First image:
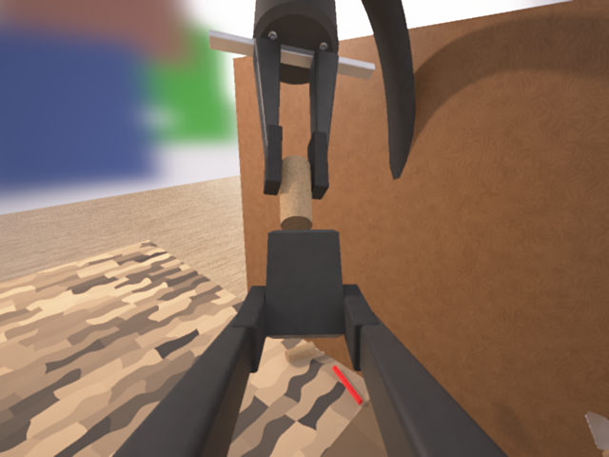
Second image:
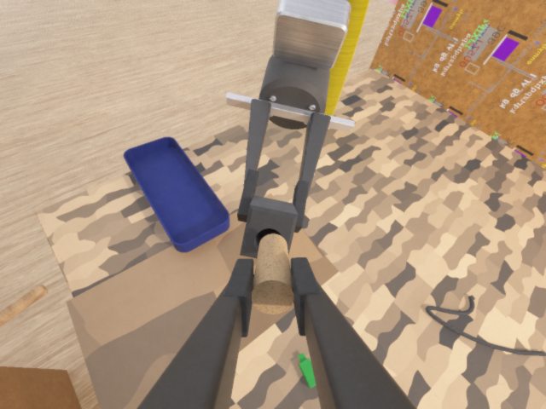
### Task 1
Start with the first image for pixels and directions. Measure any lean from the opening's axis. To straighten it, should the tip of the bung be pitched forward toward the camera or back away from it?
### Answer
The tip should be pitched back away from the camera.
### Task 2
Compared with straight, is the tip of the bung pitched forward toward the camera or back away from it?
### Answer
The tip is pitched forward toward the camera.
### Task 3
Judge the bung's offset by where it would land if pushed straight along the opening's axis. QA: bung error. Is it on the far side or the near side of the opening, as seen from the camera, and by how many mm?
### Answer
Near side, 1.3 mm
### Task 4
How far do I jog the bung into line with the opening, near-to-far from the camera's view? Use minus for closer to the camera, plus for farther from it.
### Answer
+1.3 mm
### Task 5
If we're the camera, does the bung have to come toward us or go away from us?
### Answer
away from us
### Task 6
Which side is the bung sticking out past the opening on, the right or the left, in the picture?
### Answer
left
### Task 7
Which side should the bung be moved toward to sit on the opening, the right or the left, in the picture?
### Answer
right
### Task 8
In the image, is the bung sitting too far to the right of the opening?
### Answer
No
